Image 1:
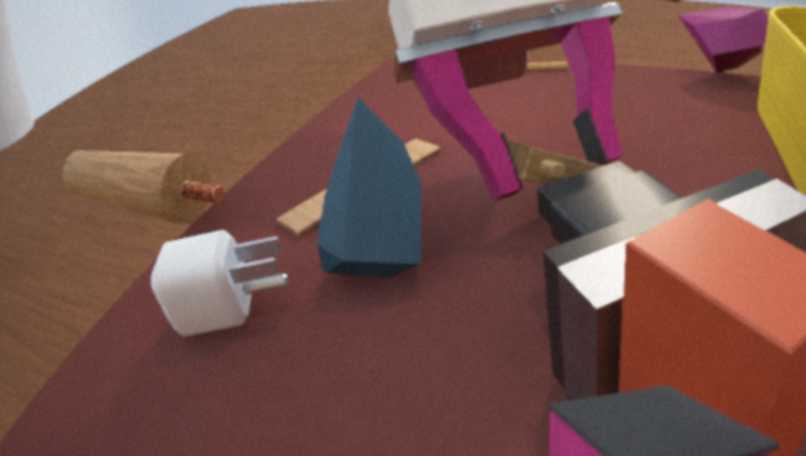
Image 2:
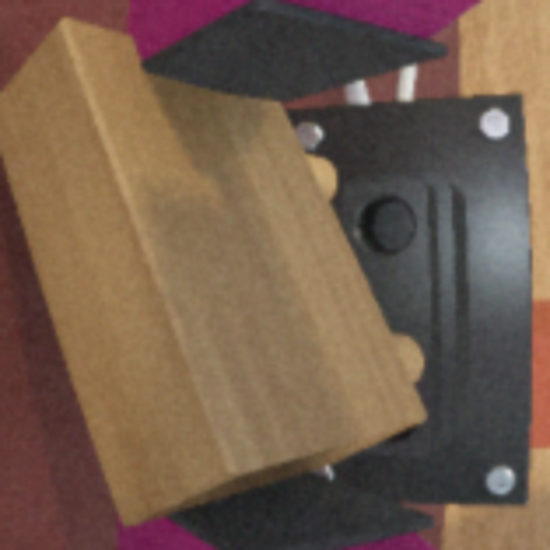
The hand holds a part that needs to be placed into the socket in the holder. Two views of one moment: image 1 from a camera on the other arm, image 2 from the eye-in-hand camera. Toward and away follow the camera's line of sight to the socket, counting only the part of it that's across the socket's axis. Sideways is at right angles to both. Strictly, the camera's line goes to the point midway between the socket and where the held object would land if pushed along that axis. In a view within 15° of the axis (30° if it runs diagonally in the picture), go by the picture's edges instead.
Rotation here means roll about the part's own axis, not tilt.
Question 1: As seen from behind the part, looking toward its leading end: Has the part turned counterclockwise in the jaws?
Yes

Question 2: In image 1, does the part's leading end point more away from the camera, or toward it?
Toward
